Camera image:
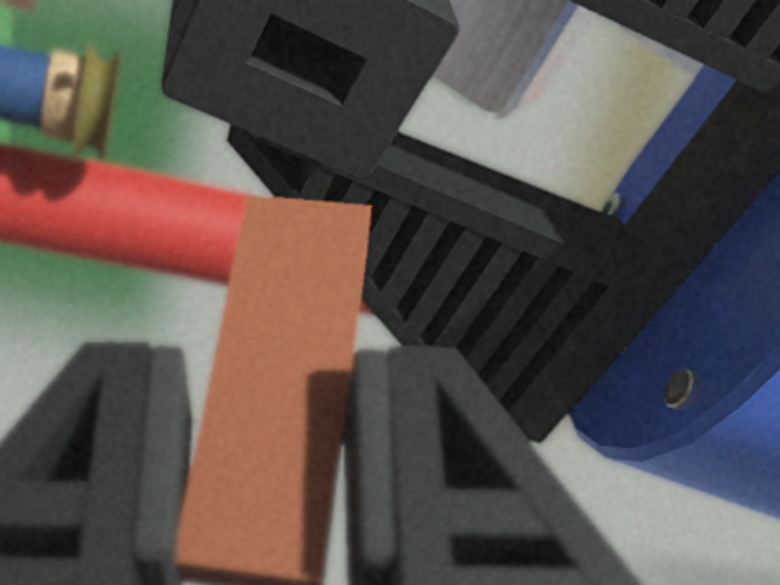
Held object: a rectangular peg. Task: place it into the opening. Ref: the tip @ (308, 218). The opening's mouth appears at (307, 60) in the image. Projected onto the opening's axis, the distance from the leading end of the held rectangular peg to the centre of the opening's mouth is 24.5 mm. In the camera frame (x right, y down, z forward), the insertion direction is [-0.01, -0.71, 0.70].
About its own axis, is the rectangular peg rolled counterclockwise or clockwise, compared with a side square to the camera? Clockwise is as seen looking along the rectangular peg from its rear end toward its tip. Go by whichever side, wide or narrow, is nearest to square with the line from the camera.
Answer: Counterclockwise

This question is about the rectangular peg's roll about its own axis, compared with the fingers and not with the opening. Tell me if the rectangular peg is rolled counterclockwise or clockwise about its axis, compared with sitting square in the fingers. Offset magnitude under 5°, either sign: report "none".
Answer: none
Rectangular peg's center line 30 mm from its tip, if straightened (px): (334, 509)
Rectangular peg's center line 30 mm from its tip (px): (249, 576)

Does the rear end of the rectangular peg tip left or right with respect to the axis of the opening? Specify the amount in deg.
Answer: Left, 12°

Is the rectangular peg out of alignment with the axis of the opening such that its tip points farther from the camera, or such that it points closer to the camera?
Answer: Closer

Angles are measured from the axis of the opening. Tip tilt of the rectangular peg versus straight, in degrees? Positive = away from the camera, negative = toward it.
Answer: -17°

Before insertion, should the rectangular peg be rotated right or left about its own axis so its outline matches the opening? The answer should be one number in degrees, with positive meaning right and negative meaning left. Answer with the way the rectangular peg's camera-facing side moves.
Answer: +27
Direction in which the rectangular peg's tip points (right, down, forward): [0.15, -0.88, 0.44]
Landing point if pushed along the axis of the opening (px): (296, 80)
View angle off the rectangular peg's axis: 51°
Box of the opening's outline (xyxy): [248, 14, 366, 104]
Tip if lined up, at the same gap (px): (321, 197)
